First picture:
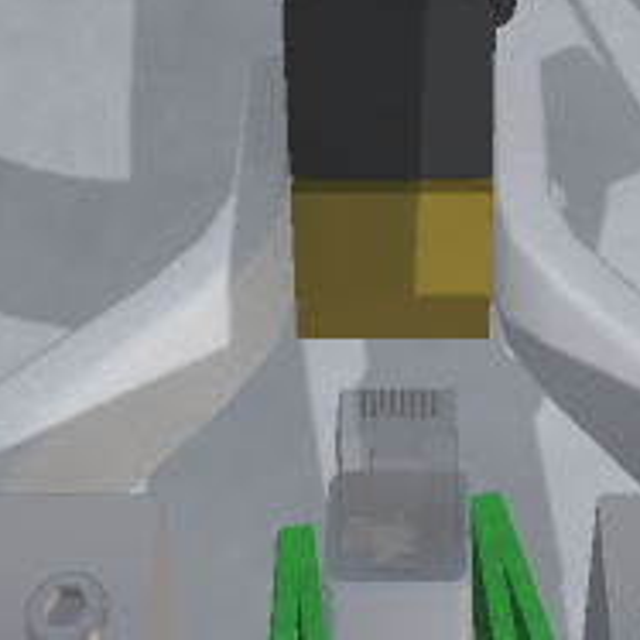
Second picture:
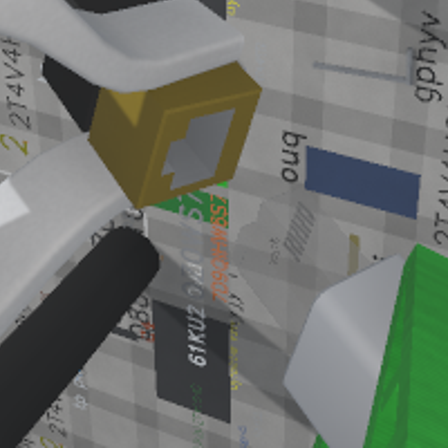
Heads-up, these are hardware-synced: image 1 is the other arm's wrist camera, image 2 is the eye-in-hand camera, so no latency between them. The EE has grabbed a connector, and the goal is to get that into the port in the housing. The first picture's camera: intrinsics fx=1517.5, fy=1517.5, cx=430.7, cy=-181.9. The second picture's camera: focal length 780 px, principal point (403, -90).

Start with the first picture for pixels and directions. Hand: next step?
It's lined up and straight, so slide it straight in.
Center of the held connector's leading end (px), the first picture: (397, 412)
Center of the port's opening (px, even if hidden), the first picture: (395, 278)
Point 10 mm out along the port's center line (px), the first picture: (396, 361)
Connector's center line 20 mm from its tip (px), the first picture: (398, 559)
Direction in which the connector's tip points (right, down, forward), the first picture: [0.00, -0.91, -0.41]
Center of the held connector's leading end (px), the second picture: (269, 227)
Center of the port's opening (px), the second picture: (202, 149)
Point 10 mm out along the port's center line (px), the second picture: (240, 195)
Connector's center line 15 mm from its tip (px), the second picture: (341, 314)
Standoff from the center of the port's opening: 0.017 m
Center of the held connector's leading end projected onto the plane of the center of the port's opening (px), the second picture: (204, 148)
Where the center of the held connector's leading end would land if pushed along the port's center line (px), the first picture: (395, 277)
